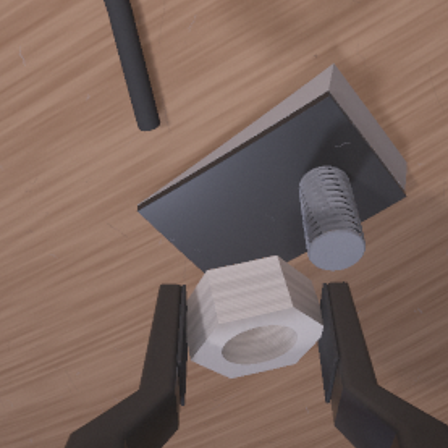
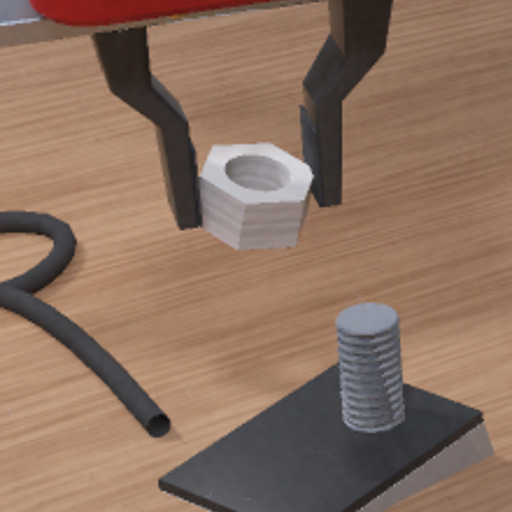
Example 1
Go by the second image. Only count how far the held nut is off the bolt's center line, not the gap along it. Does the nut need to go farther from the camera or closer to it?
Closer to the camera, by 7.0 mm.
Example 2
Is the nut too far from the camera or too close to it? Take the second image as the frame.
Too far from the camera, by 7.0 mm.
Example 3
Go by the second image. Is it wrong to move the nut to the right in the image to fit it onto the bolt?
No
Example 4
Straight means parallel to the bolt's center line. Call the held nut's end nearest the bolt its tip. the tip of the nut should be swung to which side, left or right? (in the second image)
right
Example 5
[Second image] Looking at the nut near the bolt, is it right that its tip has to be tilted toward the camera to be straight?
Yes
